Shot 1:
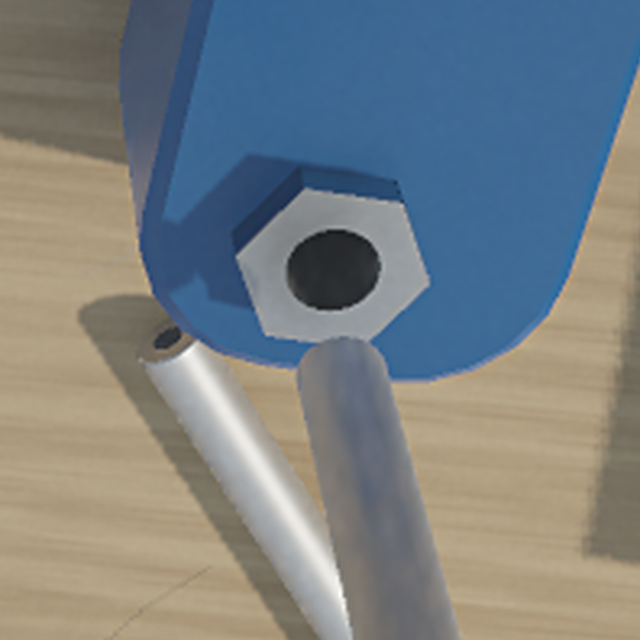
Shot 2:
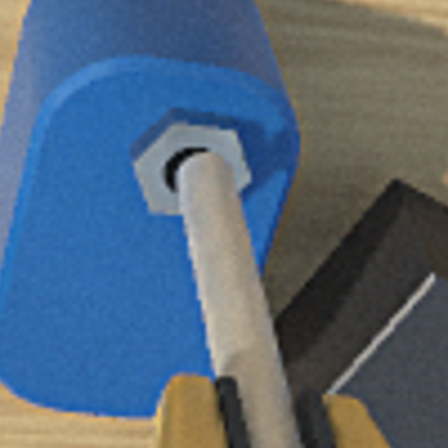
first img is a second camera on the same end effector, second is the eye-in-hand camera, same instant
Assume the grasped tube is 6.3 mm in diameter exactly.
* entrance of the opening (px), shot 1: [333, 270]
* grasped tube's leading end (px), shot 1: [341, 374]
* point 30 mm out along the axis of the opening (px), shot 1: [398, 522]
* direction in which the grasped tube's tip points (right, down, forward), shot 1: [0.00, -0.48, 0.88]
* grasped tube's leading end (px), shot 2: [204, 176]
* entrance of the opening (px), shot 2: [192, 171]
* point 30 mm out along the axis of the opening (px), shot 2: [228, 336]
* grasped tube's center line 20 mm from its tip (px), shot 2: [229, 286]
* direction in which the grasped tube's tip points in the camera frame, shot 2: [0.00, -0.48, 0.88]
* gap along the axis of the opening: 7 mm
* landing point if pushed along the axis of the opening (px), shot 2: [196, 141]
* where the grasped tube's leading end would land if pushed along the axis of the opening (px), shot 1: [327, 319]

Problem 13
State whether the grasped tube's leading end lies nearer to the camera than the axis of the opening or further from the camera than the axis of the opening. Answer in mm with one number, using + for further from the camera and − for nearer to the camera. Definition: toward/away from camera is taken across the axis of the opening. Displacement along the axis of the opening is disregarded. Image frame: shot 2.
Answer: -4

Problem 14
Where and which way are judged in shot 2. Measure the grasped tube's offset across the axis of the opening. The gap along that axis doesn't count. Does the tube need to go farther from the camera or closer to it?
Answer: Farther from the camera, by 4 mm.

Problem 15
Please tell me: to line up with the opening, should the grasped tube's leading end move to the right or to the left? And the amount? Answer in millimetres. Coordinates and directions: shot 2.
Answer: 1 mm left

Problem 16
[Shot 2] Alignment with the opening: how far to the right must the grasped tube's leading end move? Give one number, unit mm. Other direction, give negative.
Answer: -1

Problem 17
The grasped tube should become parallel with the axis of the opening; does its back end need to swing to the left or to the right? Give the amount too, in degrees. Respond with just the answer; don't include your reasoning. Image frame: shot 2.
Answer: 0°

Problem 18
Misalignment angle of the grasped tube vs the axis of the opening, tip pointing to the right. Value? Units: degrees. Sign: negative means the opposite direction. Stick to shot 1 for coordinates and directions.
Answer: 0
